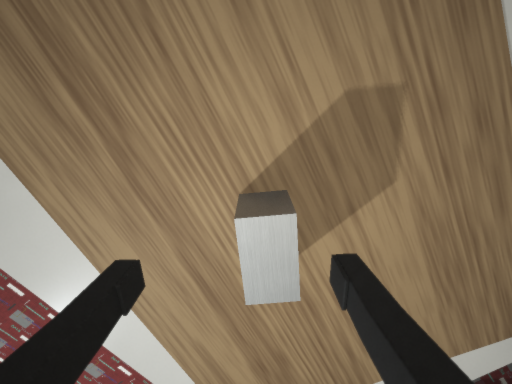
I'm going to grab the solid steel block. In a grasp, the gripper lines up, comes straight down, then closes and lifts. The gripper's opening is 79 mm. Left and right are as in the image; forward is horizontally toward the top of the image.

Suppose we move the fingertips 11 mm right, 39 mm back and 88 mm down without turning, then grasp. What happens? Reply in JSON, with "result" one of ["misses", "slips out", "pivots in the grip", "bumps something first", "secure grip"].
{"result": "secure grip"}

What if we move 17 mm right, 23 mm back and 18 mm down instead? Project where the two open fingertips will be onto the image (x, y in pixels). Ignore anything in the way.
(196, 287) and (347, 283)

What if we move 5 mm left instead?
(131, 272) and (318, 267)

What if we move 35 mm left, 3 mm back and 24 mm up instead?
(6, 325) and (245, 320)

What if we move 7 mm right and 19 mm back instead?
(165, 308) and (342, 303)

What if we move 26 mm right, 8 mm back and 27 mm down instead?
(215, 253) and (361, 249)

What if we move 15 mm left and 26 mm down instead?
(136, 241) and (286, 237)

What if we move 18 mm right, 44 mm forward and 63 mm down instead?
(208, 147) and (336, 143)
